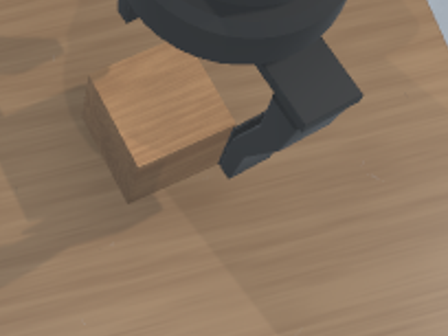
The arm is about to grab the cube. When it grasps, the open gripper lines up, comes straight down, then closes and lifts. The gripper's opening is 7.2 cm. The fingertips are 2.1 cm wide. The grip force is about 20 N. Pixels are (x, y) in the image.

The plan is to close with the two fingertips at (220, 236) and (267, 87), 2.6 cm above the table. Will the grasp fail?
Yes.
